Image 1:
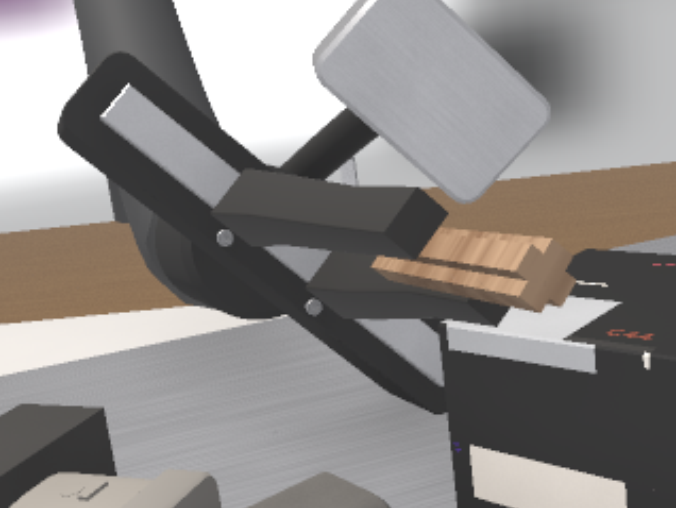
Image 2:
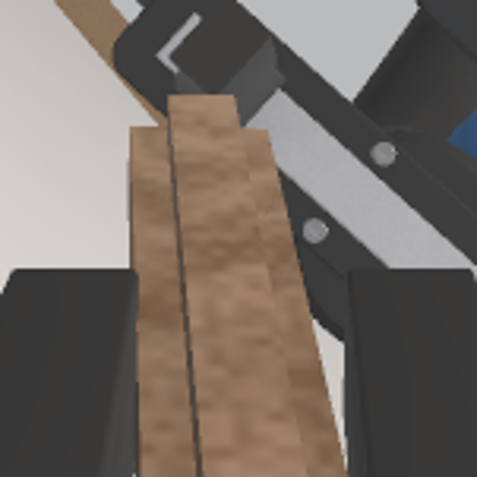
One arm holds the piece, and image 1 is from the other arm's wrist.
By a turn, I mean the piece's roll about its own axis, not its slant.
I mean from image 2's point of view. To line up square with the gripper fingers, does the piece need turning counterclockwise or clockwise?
Counterclockwise
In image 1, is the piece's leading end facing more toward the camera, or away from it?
Toward
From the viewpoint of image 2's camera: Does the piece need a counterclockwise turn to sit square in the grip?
Yes
